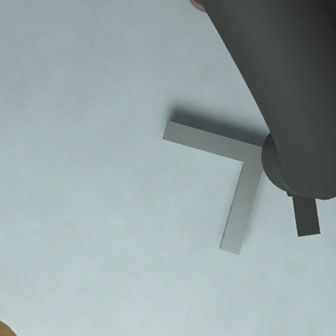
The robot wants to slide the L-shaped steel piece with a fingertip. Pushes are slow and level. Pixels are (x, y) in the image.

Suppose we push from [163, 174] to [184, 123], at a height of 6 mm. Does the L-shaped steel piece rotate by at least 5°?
Yes
